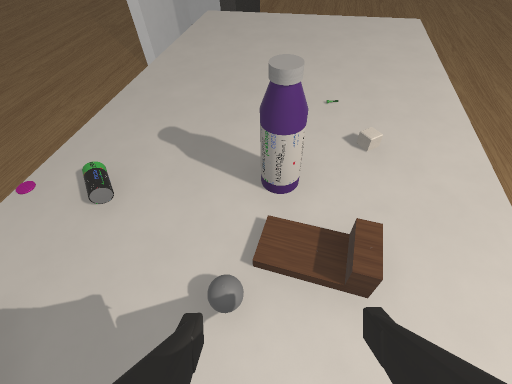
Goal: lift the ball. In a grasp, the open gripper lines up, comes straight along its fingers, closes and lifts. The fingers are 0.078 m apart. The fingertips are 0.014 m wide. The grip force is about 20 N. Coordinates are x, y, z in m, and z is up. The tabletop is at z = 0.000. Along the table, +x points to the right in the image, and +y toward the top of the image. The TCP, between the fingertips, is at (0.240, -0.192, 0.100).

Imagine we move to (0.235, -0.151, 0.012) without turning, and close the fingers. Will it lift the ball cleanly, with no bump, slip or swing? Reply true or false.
false

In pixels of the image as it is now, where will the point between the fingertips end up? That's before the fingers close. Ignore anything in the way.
(269, 301)
